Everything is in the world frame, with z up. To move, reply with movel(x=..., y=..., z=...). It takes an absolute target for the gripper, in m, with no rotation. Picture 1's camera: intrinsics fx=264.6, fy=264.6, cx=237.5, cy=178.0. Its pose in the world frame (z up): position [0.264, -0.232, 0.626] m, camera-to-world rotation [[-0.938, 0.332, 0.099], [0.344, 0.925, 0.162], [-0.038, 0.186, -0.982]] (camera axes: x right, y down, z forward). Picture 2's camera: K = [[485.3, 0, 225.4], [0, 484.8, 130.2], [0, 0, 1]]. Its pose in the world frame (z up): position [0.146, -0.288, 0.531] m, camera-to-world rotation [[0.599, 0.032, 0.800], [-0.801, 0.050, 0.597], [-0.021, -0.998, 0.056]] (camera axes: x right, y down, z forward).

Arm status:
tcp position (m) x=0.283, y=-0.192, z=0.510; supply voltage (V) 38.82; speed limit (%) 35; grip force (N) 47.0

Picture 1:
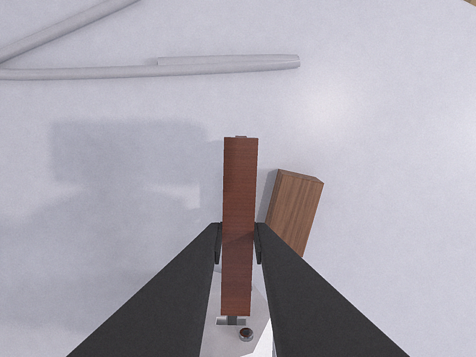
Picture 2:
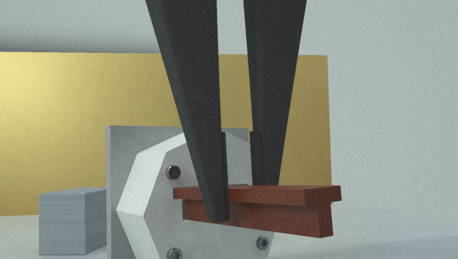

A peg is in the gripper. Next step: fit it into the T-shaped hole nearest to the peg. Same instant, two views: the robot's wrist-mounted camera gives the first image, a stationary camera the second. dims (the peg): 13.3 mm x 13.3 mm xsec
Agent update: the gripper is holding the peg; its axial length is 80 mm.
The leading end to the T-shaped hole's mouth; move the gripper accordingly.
movel(x=0.287, y=-0.188, z=0.509)
